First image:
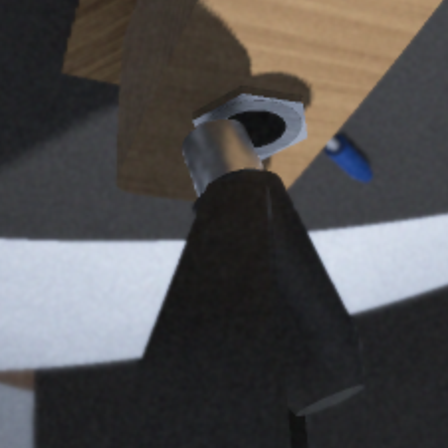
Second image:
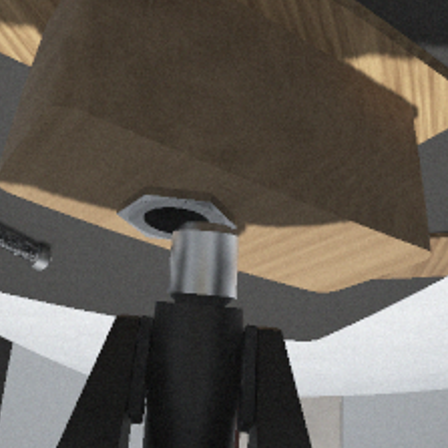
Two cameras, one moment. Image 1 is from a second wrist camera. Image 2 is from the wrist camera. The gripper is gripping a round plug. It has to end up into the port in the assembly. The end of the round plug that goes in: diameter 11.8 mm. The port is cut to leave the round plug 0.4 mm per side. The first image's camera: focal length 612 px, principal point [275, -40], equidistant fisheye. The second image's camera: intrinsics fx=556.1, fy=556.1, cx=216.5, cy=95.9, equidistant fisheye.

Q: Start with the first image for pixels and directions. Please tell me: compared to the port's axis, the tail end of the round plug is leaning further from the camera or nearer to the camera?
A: nearer
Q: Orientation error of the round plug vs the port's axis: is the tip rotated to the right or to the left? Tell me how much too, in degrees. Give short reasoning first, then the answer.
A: Tip at [211, 133]
30 mm back along its center line: [275, 284]
If it were straight, that would be at [225, 298]
The difference has a component of 52.0 px to the right
At about 6.83 px/mm, that's 52.0 / 6.83 = 7.6 mm
Its tail end leans asin(7.6 / 30) = 15° that way, so its tip points to the left
=> left, 15°
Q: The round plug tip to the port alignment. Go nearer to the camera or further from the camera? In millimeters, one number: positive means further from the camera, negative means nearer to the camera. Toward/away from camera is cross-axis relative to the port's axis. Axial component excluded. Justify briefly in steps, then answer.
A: The first image: tip at [211, 133], port at [252, 130]
The second image: tip at [207, 225], port at [176, 221]
Let g be the gap along the axis, d the offset away from the first image's camera, and s the offset to the right in the first image
s ≈ -7.4 mm
In the first image it looks -0.1 mm out along the axis: 0.83 g + 0.55 d + 0.02 s = -0.1
In the second image it looks 5.4 mm across the axis (right is positive): -1.0 d - 0.09 s = 5.4
Solving: g = 3.2 mm, d = -4.7 mm
=> 4.7
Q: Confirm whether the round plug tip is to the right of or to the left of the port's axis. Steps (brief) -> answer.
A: Tip at [211, 133], port at [252, 130]
Gap along the axis ≈ 3.2 mm
Pushed straight in, it lands at [209, 118]
Its miss has a component of 40.9 px to the left
Scale that way ≈ 5.56 px/mm
Offset = 40.9 / 5.56 = 7.4 mm
=> left
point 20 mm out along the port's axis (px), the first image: [264, 228]
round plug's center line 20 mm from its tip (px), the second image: [197, 339]
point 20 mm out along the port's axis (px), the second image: [164, 324]
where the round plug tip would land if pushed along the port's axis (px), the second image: [208, 209]
